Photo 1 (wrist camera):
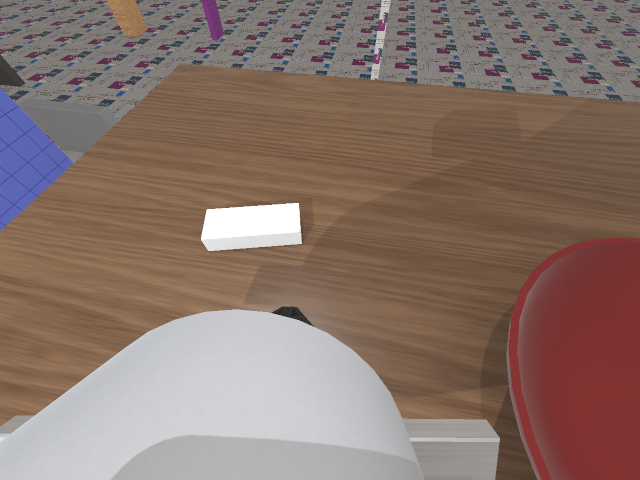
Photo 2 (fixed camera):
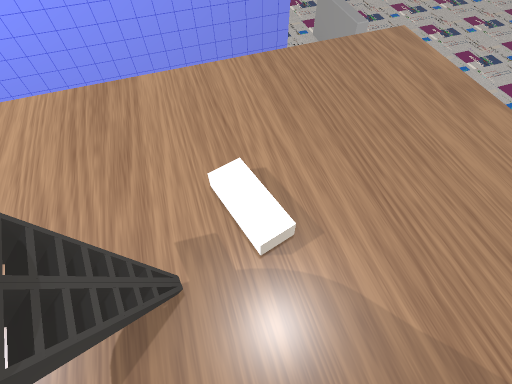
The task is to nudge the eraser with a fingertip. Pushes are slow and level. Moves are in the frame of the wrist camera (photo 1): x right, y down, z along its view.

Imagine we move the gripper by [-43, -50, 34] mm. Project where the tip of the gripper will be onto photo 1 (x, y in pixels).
[231, 221]

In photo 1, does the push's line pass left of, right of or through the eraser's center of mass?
Left of it

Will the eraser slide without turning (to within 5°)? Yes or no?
No

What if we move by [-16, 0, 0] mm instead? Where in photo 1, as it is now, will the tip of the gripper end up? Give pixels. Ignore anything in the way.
[260, 310]
